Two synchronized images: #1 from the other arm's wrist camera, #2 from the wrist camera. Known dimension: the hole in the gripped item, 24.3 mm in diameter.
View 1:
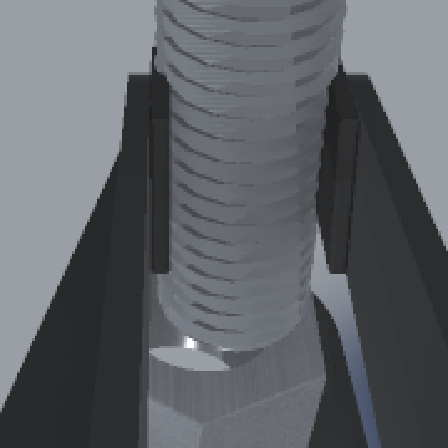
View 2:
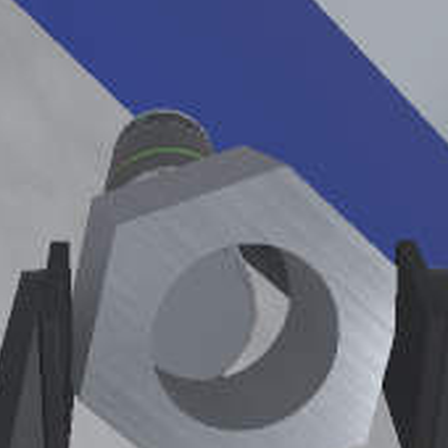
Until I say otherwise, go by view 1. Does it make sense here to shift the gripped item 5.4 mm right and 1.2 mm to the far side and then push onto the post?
No. Tilt the gripped item's back end 6° right and 9° to the far side, pivoting on its leading end. Then make that move, and slide it straight on.
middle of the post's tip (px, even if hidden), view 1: [233, 291]
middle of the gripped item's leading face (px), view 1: [197, 311]
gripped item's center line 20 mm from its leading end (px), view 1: [181, 399]
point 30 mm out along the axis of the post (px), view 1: [226, 401]
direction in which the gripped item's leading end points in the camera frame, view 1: [0.12, -0.86, -0.50]
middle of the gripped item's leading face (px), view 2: [207, 297]
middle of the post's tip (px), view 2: [176, 314]
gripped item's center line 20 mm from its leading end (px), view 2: [245, 337]
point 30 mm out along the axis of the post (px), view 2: [181, 378]
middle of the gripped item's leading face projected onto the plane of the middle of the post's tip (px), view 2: [206, 291]
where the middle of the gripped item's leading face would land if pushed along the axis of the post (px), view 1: [197, 295]
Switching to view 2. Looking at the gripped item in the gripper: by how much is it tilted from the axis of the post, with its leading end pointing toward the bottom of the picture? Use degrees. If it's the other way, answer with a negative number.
-1
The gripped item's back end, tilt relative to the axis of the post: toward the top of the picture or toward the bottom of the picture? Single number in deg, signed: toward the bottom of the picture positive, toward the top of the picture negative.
1
